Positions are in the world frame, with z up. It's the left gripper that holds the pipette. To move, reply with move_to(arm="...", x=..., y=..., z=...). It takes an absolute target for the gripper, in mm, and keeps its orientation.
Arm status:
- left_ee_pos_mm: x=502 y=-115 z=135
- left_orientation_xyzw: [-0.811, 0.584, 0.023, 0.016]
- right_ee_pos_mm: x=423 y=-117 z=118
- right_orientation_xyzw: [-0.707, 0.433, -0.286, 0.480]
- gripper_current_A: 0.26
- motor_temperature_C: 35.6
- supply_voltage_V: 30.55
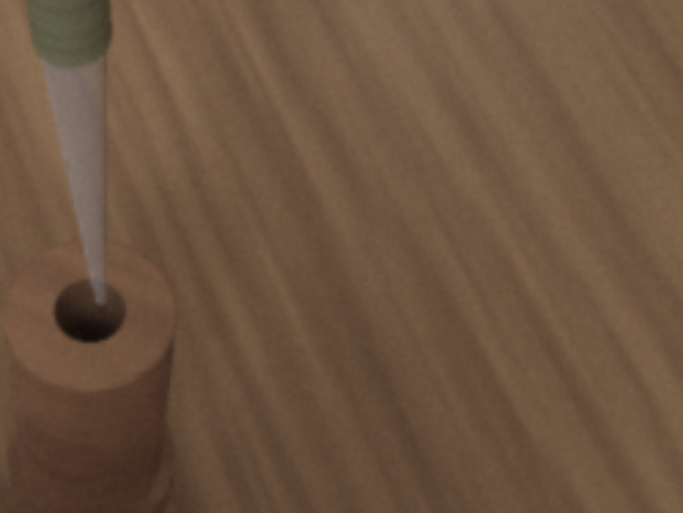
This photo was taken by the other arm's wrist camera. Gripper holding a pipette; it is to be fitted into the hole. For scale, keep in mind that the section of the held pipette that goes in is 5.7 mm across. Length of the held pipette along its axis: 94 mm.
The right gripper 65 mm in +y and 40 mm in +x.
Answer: move_to(arm="right", x=463, y=-52, z=118)
